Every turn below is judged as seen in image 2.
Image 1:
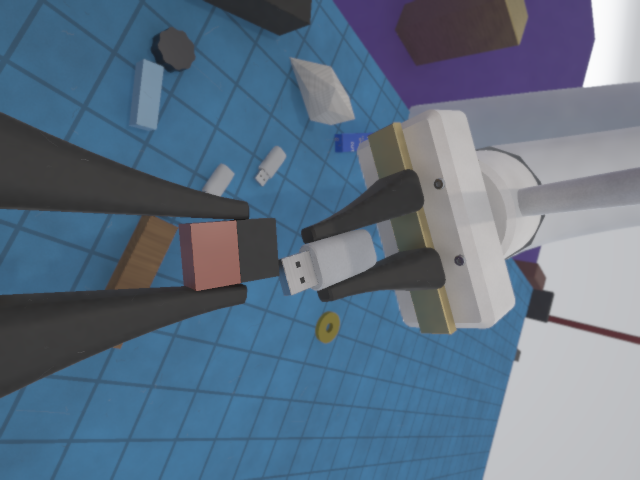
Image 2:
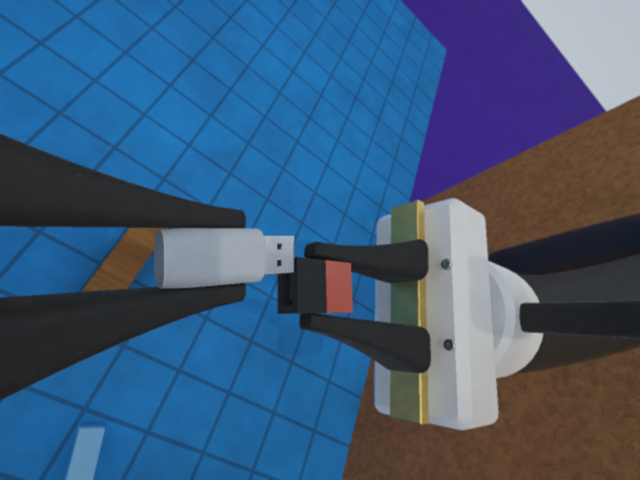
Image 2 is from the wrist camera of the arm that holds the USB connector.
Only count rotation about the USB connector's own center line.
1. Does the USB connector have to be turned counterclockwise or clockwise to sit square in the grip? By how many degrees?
0.0 degrees
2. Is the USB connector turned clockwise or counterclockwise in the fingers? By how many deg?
0.0 degrees
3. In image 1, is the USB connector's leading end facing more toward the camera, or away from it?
Toward
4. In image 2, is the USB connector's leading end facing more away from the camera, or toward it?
Away
